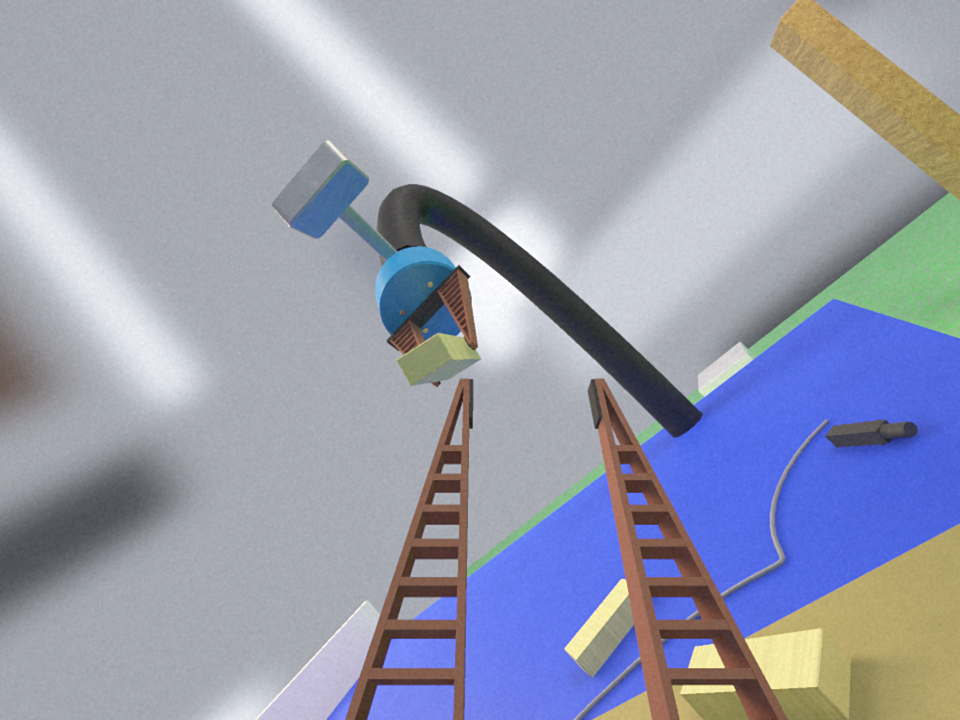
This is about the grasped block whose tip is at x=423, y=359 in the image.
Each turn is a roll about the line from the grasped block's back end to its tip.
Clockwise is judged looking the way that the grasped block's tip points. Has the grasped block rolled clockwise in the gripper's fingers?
no
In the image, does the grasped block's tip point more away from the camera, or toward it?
toward
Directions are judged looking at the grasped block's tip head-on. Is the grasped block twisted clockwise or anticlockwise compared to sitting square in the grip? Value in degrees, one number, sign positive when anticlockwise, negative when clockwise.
-13
